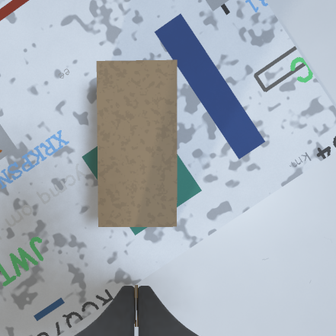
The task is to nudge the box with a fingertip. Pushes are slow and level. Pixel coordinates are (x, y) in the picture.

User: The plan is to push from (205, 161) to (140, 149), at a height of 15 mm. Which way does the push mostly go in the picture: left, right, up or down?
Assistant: left

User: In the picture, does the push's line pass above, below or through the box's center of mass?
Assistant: Through it

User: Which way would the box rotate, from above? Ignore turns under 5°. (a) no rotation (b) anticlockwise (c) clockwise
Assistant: a
